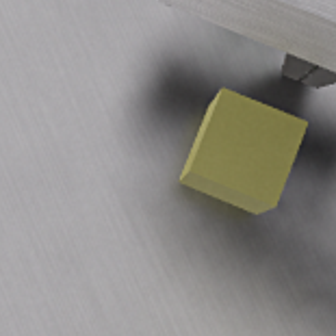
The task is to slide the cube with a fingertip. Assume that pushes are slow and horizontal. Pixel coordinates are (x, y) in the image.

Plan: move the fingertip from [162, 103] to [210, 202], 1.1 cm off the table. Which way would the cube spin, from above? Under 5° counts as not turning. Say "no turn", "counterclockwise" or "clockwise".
counterclockwise
